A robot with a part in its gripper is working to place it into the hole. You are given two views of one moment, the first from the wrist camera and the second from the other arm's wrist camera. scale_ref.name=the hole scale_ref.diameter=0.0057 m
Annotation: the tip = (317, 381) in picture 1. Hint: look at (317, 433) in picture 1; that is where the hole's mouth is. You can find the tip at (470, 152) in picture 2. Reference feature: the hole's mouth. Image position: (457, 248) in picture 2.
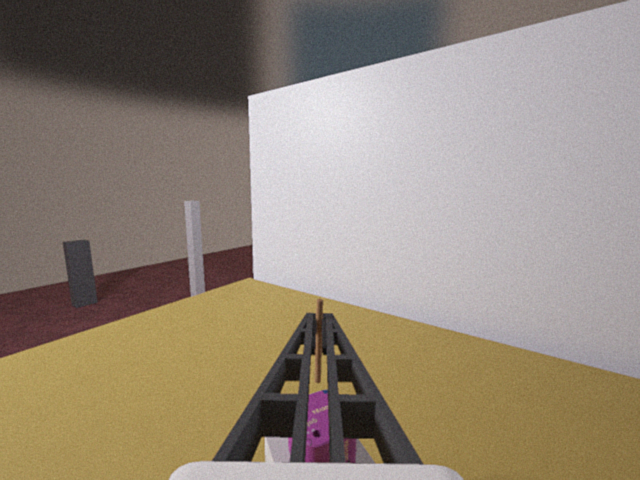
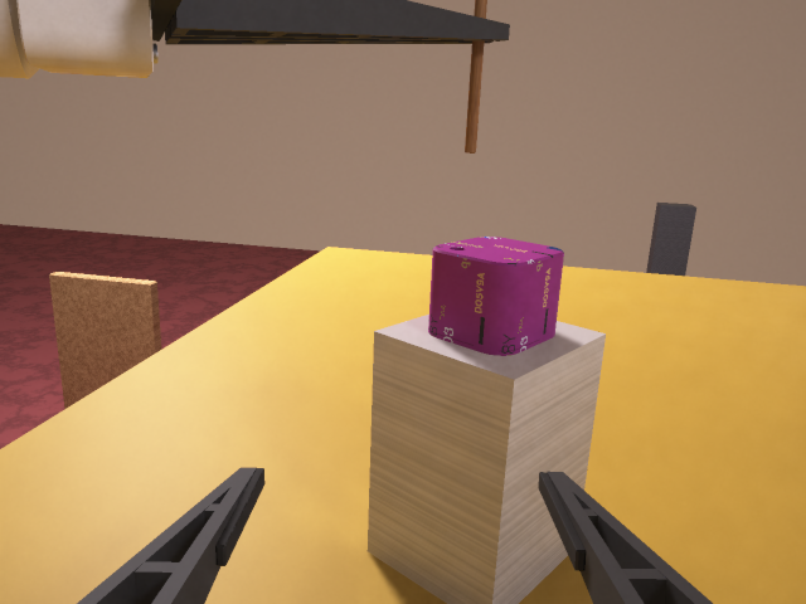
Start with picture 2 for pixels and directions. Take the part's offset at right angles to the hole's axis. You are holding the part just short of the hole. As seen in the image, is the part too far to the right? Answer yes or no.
Yes
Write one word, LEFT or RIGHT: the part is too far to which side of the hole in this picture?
RIGHT
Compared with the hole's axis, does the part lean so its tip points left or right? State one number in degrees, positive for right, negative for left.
0
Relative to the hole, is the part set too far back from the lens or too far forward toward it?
Too far back from the lens, 1.2 mm.
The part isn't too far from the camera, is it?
Yes, it is.
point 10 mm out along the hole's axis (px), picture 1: (317, 419)
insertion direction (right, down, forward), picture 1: [-0.01, 0.99, 0.17]
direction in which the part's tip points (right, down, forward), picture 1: [-0.03, 0.98, 0.18]
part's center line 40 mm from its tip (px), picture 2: (478, 31)
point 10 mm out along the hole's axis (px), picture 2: (459, 221)
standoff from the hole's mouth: 34.6 mm
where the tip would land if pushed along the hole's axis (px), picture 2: (463, 248)
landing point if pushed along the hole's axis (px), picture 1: (317, 430)
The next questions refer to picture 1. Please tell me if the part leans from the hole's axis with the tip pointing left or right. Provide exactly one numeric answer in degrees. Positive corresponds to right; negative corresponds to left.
-1
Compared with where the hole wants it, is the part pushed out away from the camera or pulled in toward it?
Pushed out
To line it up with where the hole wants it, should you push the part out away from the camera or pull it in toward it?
Pull in
